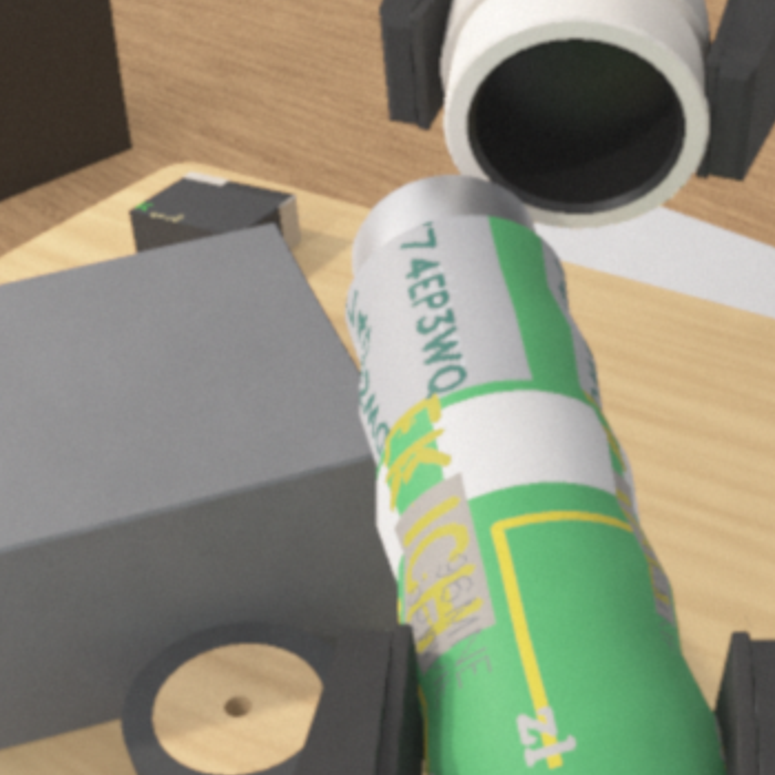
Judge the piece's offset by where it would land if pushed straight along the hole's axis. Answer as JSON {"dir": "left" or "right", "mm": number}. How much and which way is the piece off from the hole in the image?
{"dir": "left", "mm": 15.2}
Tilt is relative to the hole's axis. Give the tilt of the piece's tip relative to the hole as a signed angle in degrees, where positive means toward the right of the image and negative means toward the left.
-14°
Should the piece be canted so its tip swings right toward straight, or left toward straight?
Right
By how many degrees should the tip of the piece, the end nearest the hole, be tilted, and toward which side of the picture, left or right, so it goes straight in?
14° to the right
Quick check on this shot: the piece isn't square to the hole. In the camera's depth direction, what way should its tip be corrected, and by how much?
Toward the camera, 2°
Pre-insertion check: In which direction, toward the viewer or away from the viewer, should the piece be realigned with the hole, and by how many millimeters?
Toward the viewer, 16.6 mm
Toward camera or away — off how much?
16.6 mm away from the camera.
